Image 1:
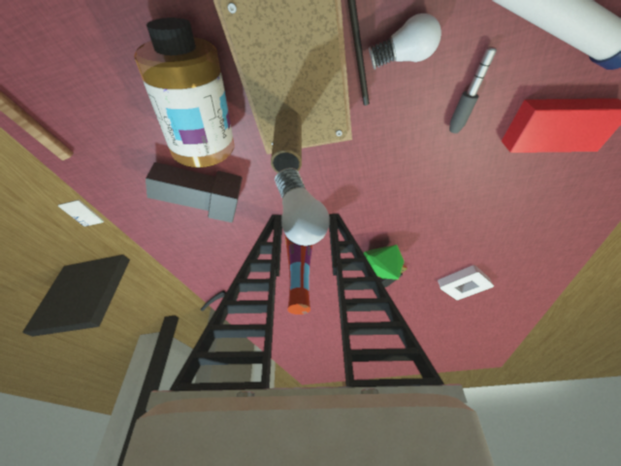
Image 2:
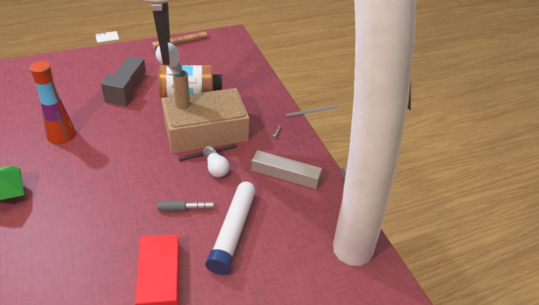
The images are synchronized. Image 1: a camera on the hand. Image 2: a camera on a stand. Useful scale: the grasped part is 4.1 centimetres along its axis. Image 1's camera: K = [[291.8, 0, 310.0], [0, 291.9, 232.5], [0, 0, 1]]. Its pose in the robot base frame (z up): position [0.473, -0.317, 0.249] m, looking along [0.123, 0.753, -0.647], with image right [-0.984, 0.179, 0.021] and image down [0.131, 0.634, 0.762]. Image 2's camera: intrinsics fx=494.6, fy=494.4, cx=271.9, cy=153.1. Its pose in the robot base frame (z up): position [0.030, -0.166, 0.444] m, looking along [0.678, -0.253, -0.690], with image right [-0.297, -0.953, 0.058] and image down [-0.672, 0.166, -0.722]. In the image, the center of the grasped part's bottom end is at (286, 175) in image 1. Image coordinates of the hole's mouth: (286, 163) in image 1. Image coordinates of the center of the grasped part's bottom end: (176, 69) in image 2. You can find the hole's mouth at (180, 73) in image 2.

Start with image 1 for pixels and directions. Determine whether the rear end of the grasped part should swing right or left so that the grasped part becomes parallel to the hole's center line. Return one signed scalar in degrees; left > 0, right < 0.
22
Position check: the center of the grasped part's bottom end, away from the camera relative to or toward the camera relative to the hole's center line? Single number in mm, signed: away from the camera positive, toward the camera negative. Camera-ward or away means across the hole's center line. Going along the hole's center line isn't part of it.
3.5
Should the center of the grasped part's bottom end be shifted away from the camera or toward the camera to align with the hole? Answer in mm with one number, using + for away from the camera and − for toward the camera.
-3.5
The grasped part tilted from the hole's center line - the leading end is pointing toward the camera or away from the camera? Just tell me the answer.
Toward
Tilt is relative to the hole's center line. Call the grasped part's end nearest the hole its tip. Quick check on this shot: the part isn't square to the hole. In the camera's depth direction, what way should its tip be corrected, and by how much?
Away from the camera, 14°
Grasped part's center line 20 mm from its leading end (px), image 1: (299, 205)
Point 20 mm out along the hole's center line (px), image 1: (284, 188)
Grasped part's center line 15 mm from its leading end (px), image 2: (172, 61)
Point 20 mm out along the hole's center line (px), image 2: (178, 58)
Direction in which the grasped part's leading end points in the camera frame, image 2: [0.16, 0.40, 0.90]
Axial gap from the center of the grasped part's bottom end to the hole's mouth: 6.0 mm
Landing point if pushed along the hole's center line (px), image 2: (177, 73)
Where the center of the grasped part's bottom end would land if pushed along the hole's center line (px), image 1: (286, 169)
